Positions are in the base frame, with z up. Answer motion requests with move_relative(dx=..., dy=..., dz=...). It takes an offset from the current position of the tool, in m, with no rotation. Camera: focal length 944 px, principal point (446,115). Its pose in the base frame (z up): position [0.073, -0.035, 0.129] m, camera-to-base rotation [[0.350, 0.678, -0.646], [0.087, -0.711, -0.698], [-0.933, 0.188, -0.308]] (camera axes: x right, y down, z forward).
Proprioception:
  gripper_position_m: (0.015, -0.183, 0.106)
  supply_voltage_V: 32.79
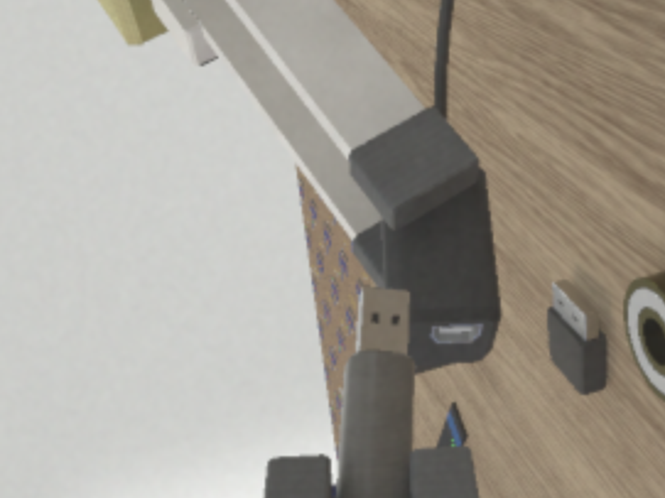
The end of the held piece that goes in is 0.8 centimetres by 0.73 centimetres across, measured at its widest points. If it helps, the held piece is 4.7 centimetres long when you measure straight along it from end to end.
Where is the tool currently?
(0.015, -0.183, 0.106)
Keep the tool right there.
move_relative(dx=0.000, dy=0.000, dz=0.000)
